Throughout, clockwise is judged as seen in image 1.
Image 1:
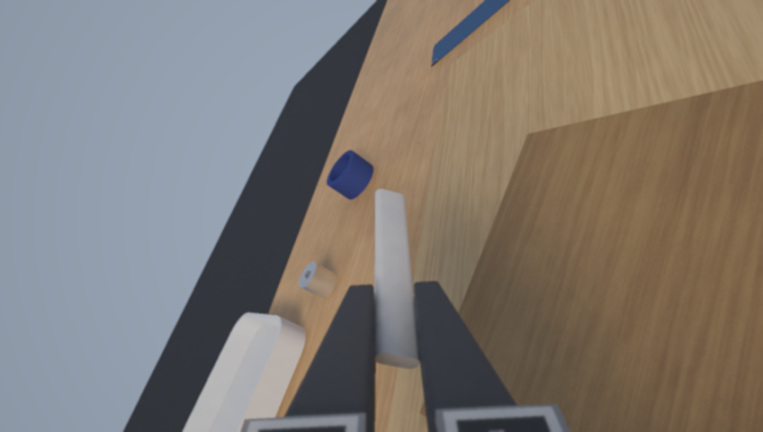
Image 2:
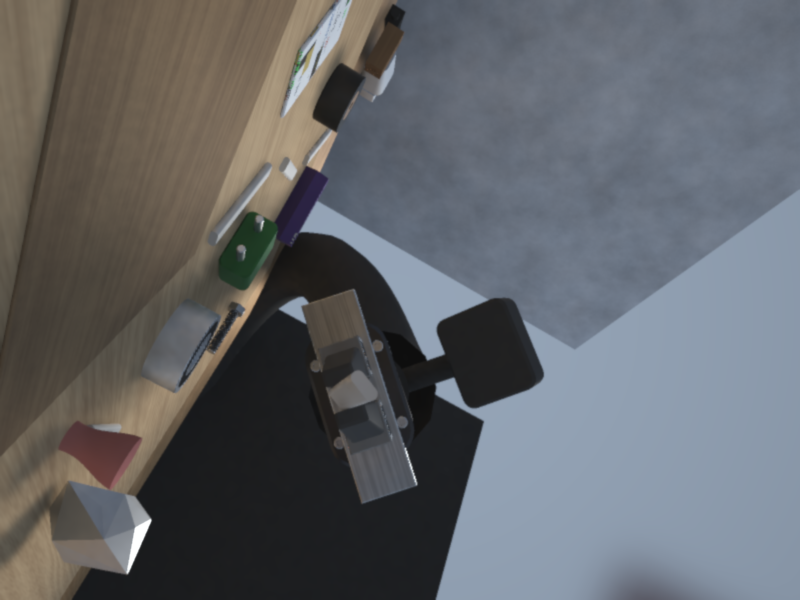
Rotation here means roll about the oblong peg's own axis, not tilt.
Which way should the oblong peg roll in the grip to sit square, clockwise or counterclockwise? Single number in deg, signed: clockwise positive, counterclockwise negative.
-21
